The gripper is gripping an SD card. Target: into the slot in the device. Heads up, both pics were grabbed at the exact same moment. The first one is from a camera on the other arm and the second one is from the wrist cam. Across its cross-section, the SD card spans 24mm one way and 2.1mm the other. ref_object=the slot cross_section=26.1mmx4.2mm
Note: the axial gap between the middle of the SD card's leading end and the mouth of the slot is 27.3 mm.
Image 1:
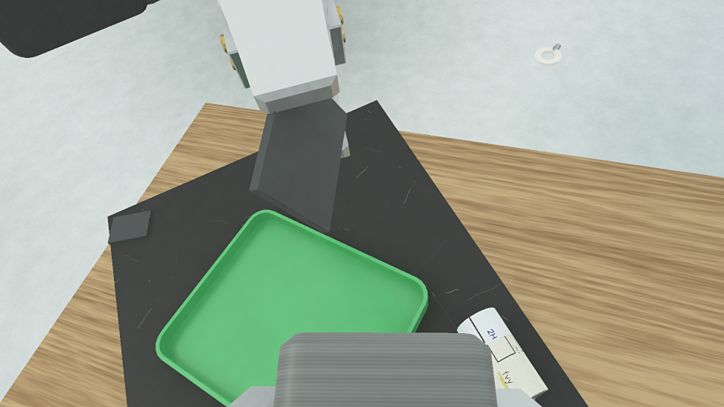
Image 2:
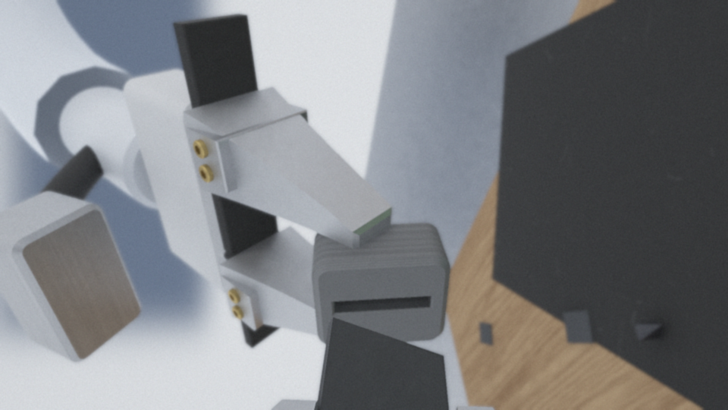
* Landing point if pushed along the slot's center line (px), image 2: [376, 252]
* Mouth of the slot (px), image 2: [382, 306]
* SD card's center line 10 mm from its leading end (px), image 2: [387, 387]
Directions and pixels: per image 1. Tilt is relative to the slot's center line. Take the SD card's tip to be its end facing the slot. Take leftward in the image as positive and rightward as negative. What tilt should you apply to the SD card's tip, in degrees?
-5°
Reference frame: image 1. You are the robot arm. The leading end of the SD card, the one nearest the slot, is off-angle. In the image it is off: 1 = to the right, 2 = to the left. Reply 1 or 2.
2
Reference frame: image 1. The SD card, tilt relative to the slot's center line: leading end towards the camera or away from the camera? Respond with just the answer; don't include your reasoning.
Away
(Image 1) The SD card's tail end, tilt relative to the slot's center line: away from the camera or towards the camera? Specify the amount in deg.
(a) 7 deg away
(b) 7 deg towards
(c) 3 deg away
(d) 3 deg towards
b
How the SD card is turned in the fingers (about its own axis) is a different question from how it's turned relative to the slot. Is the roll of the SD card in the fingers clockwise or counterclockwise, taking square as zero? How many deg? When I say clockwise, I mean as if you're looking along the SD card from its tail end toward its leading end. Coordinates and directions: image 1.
27 deg clockwise
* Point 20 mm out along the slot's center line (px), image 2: [391, 368]
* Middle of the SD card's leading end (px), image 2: [387, 338]
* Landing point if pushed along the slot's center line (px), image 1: [277, 351]
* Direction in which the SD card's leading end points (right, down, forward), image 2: [0.05, -0.60, 0.80]
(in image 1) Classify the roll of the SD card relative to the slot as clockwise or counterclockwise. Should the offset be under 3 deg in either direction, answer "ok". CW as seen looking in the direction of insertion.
Clockwise
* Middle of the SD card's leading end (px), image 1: [293, 213]
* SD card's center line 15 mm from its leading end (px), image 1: [305, 150]
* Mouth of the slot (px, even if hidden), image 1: [380, 353]
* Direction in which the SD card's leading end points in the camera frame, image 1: [-0.11, 0.92, -0.38]
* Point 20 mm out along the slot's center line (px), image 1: [380, 249]
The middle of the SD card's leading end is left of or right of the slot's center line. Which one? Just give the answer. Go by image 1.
Left
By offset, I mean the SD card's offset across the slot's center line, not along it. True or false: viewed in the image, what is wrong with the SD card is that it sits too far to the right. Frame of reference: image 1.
False
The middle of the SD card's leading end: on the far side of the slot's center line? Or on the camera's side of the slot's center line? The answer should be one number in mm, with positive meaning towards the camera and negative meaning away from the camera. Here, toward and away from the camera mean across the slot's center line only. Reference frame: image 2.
18.0
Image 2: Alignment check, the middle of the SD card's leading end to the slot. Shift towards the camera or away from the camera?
Away
